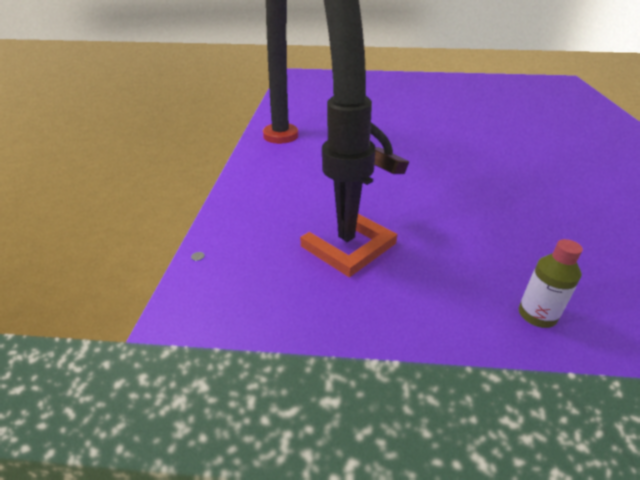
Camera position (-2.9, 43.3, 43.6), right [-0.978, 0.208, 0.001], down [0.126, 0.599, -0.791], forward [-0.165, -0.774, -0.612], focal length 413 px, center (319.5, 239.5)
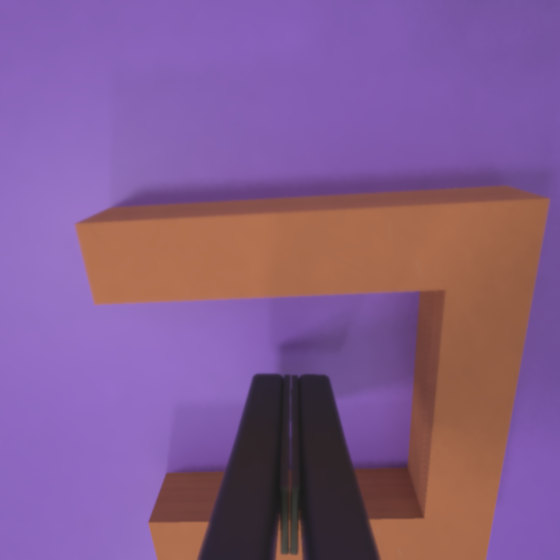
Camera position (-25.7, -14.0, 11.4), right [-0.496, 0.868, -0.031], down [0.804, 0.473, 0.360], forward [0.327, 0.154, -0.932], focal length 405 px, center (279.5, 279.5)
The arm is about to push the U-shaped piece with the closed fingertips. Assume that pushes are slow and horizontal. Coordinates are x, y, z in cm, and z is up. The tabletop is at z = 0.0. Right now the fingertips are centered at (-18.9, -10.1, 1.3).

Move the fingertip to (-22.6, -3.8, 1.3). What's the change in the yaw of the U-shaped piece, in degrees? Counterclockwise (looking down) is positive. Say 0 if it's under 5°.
0
